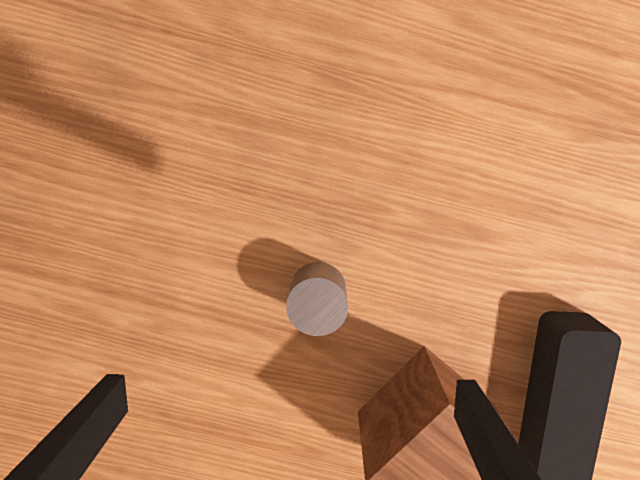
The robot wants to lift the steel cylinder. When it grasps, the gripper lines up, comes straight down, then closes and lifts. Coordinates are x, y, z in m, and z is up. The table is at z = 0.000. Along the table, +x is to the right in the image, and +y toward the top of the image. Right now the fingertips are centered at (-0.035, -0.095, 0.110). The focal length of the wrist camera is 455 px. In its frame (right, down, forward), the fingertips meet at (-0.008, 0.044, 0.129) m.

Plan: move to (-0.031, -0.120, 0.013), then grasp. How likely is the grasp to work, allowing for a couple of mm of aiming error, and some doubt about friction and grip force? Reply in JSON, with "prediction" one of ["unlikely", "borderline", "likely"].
{"prediction": "unlikely"}

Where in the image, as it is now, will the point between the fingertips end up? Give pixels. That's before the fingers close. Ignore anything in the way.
(314, 331)

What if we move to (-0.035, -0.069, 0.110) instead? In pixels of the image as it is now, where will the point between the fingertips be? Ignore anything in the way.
(288, 311)

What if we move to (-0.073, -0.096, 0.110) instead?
(155, 399)

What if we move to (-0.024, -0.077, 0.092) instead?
(330, 312)

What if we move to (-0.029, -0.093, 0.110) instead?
(309, 390)
